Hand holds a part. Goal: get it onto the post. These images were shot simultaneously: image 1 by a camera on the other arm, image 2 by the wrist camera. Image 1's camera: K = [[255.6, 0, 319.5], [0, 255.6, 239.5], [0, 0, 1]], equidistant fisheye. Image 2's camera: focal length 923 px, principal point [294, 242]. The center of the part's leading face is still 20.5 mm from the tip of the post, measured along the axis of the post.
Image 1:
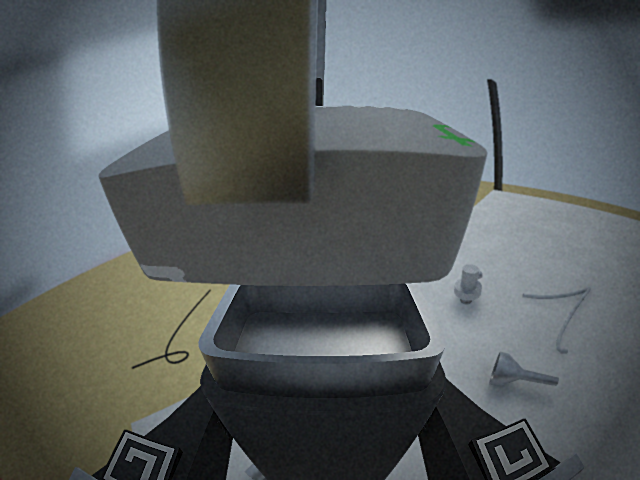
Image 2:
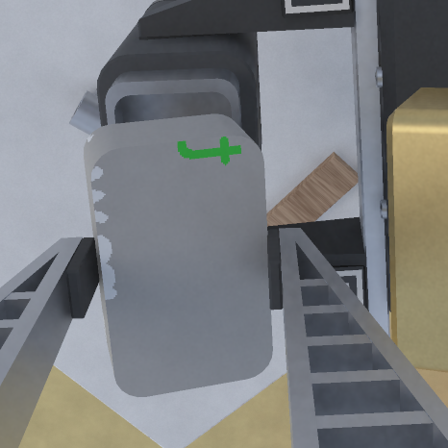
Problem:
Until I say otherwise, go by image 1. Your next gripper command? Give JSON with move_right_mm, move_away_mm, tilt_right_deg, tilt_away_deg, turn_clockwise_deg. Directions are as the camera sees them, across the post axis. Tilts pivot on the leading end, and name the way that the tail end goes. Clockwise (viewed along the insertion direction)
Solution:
{"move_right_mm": 4.7, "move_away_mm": -0.6, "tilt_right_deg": 1, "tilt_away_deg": 14, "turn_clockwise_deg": 0}
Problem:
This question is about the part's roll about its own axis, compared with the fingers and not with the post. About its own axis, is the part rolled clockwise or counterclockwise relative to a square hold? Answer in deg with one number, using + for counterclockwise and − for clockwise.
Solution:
0
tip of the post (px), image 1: [321, 311]
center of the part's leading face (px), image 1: [292, 220]
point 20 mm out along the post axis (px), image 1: [318, 223]
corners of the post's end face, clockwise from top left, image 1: [235, 275], [411, 273], [452, 353], [191, 352]
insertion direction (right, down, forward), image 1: [0.03, 0.92, 0.39]
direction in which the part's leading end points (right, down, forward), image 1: [0.03, 0.80, 0.61]
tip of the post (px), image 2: [179, 186]
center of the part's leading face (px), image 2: [172, 238]
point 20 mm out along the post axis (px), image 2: [171, 216]
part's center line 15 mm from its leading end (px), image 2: [185, 265]
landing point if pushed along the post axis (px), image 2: [180, 205]
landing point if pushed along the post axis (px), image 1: [299, 310]
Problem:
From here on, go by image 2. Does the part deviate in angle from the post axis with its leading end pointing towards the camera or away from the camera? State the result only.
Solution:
away
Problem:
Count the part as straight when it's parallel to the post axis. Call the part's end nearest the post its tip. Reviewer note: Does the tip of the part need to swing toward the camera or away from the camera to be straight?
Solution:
The tip needs to swing 4° toward the camera.
